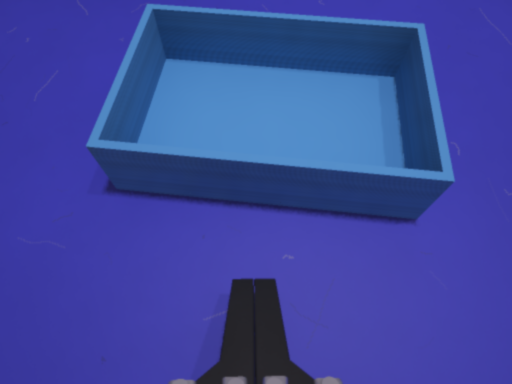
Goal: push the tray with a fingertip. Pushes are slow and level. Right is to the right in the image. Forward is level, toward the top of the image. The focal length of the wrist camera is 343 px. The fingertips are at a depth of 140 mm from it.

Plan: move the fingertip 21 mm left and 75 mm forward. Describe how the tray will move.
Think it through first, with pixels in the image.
The push goes from (254, 292) to (212, 144).
In the image, it goes mostly up.
The center of mass is at (273, 112).
The push's line passes left of the center of mass.
Pushing up, left of the center of mass, turns it clockwise.
Answer: It slides, and turns clockwise by about 15° (seen from above).

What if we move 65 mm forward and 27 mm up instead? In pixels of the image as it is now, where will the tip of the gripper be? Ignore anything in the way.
(254, 123)

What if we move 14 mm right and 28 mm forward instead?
(286, 228)

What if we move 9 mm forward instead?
(254, 272)
